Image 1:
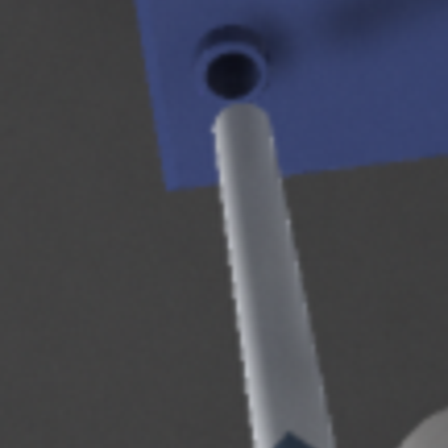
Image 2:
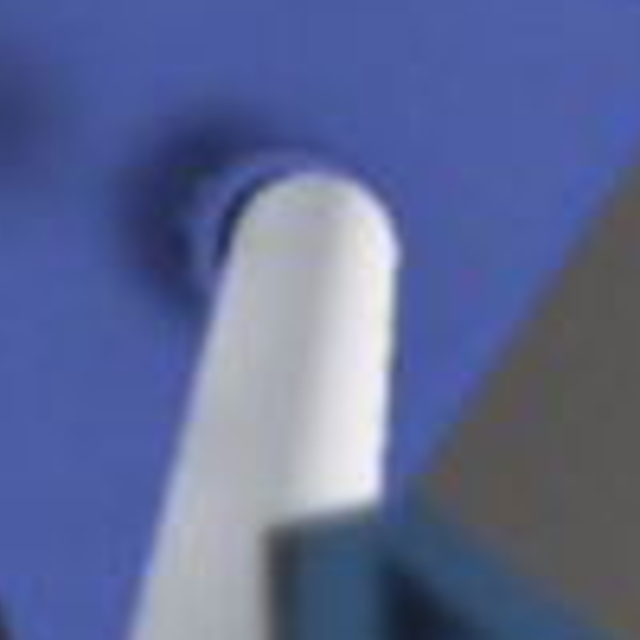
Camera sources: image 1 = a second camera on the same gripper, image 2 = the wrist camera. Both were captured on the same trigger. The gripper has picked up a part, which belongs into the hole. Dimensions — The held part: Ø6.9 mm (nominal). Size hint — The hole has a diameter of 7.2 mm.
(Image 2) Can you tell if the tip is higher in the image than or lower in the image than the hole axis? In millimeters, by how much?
Higher, 0.5 mm
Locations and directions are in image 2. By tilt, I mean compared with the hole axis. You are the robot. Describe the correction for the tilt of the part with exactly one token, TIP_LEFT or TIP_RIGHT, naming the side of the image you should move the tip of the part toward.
TIP_LEFT
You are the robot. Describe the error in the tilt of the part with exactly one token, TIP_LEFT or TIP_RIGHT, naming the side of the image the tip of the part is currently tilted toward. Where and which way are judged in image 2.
TIP_RIGHT
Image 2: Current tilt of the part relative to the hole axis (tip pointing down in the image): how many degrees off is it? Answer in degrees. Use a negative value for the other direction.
-7.3
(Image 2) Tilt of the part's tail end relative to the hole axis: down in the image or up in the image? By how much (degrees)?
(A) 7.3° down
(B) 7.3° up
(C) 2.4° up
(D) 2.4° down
A
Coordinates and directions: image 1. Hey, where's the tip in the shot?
[242, 128]
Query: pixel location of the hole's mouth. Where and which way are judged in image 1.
[232, 75]
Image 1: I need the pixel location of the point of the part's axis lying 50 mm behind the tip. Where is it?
[274, 327]
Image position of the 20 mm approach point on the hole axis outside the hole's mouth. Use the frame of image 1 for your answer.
[242, 161]
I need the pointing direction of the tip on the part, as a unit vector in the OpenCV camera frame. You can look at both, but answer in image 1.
[-0.15, -0.46, 0.87]
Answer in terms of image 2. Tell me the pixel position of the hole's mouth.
[294, 249]
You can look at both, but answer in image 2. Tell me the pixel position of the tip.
[312, 252]
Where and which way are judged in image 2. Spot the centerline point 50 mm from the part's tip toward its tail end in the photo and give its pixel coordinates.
[269, 524]
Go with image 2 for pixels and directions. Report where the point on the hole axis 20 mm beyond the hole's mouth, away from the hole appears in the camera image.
[332, 275]
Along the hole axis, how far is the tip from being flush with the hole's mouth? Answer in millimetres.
12.3 mm
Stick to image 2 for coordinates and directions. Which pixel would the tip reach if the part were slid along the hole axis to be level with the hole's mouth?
[290, 238]
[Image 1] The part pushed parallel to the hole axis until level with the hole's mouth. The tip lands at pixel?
[236, 77]
